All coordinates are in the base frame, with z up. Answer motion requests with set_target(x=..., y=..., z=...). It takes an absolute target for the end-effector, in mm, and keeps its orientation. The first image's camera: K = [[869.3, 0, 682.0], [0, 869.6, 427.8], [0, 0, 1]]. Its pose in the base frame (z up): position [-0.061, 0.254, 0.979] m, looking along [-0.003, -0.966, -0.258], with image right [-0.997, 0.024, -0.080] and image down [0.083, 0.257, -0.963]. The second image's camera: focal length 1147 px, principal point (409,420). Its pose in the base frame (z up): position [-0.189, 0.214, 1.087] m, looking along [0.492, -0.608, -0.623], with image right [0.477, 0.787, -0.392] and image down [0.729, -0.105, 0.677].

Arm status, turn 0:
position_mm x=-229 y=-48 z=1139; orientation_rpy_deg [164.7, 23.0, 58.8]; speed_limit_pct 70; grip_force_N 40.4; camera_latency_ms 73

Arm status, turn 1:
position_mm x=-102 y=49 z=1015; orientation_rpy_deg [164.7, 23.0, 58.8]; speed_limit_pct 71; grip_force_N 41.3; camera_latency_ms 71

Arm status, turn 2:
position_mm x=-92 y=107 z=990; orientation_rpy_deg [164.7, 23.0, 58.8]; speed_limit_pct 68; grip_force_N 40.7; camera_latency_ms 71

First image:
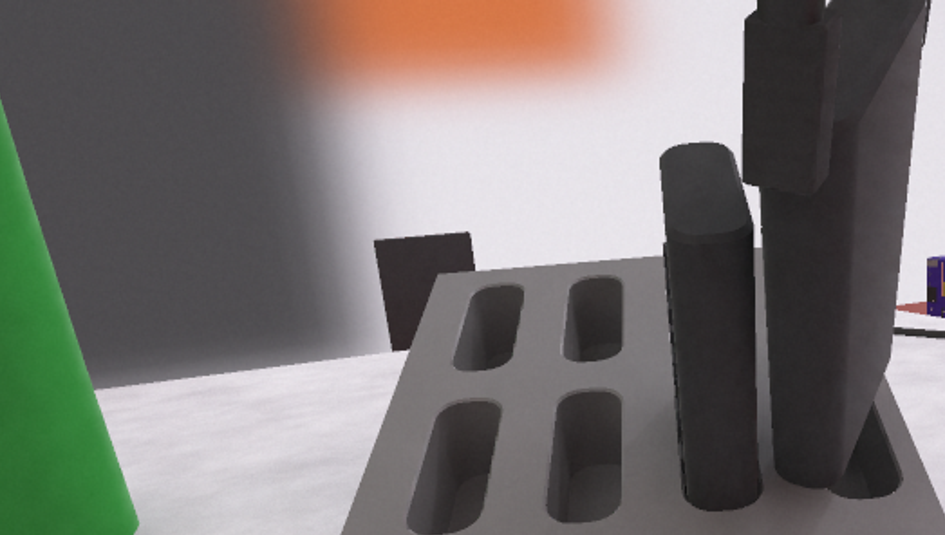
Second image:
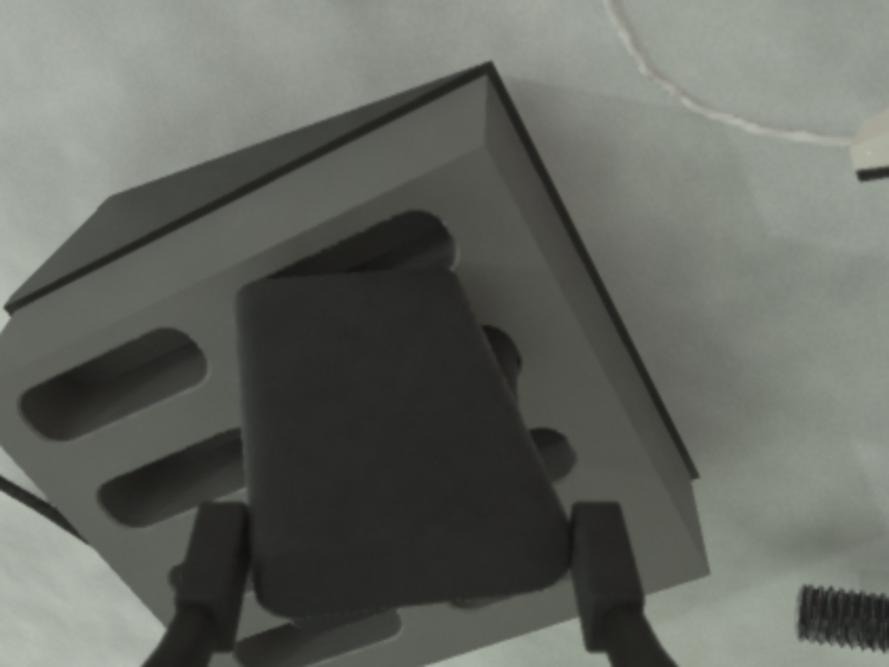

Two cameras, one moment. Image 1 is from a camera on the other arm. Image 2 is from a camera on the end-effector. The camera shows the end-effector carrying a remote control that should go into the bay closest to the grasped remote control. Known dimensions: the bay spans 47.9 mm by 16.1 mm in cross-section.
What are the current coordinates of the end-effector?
x=-92 y=107 z=990

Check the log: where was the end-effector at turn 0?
x=-229 y=-48 z=1139
